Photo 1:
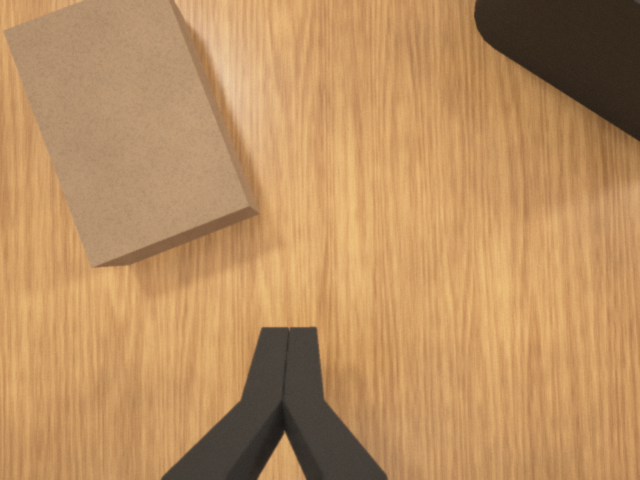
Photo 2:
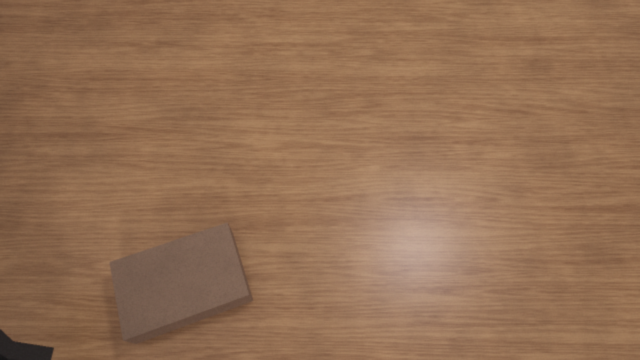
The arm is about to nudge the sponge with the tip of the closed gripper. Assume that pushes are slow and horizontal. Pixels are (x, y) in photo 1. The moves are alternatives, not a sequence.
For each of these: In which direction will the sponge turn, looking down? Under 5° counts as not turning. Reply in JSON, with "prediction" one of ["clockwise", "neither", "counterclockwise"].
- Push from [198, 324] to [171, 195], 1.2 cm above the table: {"prediction": "neither"}
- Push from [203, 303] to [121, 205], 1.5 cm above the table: {"prediction": "clockwise"}
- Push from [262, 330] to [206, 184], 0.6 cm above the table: {"prediction": "counterclockwise"}
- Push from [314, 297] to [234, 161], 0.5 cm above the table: {"prediction": "counterclockwise"}
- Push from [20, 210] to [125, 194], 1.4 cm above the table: {"prediction": "counterclockwise"}
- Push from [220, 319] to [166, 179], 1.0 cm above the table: {"prediction": "neither"}
